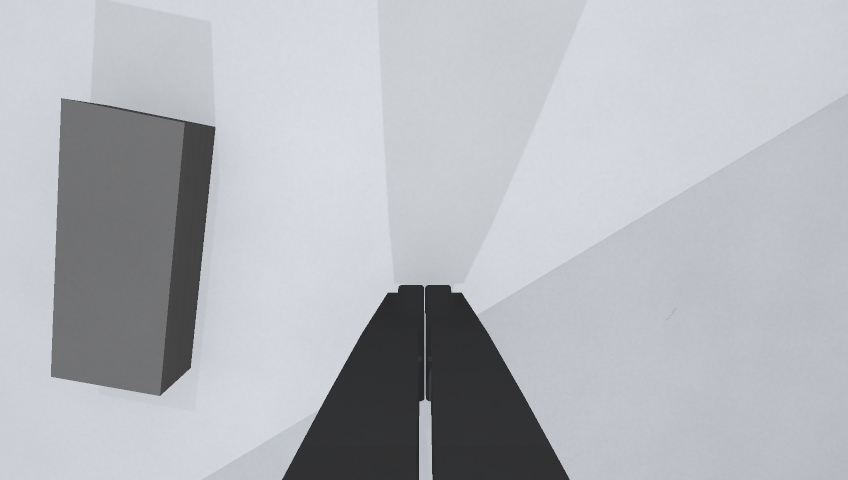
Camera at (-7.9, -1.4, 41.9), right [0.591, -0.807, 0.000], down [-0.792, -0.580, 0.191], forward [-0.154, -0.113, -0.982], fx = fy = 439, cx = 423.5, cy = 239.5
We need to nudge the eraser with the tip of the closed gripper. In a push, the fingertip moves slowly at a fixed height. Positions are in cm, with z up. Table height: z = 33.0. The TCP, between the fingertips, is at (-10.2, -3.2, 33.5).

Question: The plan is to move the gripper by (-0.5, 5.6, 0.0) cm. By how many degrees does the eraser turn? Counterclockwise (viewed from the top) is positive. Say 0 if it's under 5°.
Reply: 27

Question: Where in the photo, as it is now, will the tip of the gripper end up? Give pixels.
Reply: (169, 157)

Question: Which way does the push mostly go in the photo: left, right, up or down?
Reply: left

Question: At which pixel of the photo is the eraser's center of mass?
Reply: (134, 250)

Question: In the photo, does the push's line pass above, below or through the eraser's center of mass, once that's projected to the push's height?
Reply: Above it

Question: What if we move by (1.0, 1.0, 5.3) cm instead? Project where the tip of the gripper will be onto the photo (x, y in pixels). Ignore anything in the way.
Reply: (393, 364)
